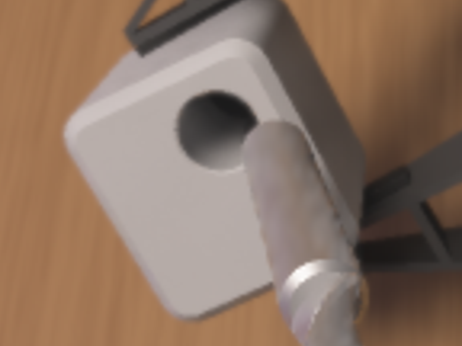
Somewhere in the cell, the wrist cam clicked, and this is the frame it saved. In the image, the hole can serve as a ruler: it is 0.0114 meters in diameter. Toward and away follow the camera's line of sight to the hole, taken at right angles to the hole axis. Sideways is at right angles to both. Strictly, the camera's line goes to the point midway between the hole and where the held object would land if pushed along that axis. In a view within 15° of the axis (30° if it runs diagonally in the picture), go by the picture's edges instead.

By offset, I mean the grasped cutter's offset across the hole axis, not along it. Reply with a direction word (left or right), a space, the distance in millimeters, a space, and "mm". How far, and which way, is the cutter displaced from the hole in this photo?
right 7.7 mm
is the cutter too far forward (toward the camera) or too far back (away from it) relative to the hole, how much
too far forward, 4.9 mm
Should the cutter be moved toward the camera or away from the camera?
away from the camera
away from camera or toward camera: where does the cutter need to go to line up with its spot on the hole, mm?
away from camera, 4.9 mm
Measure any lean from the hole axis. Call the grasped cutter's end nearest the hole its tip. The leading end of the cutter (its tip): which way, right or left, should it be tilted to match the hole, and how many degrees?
Right, 11°
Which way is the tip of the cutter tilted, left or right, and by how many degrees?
Left, 11 degrees
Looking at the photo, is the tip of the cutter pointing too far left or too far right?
It's pointing too far left.
